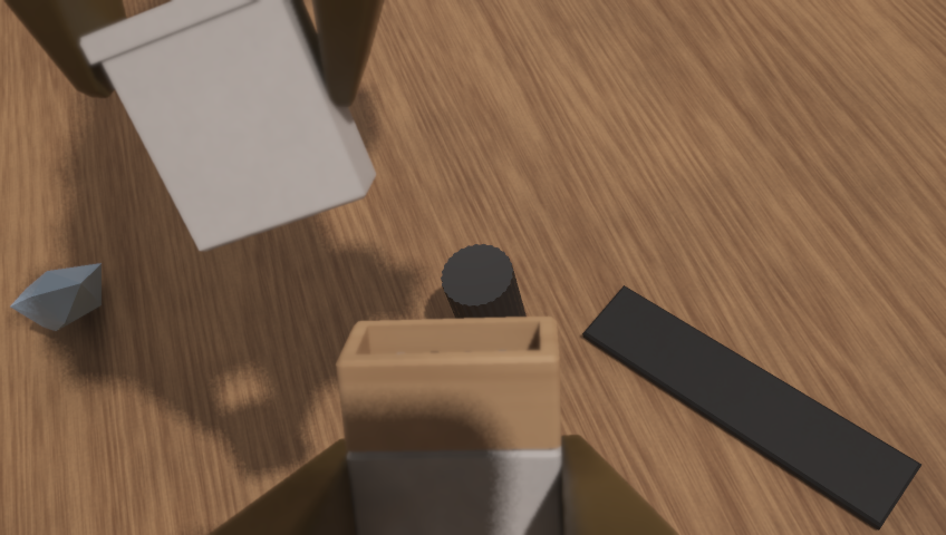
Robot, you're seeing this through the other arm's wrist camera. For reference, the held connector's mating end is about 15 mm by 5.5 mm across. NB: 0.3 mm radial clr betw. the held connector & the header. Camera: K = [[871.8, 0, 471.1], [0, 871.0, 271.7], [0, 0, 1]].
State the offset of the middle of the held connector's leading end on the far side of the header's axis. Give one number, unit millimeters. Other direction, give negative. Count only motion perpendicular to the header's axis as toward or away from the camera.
2.8

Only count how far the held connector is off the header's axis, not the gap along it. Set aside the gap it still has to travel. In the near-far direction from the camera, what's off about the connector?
It's too far from the camera.

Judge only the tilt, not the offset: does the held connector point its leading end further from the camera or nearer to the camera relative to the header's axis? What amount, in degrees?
0°
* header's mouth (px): (450, 337)
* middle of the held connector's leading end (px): (290, 215)
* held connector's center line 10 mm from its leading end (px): (238, 103)
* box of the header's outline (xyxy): [355, 321, 540, 354]
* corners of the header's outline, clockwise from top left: (367, 325), (539, 321), (540, 350), (355, 354)
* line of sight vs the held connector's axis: 77°
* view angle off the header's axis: 66°
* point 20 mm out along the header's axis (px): (434, 107)
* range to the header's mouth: 7.6 cm
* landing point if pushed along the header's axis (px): (306, 339)
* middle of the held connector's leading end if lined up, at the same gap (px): (441, 210)
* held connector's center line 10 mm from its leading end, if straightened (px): (275, 95)
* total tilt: 17°
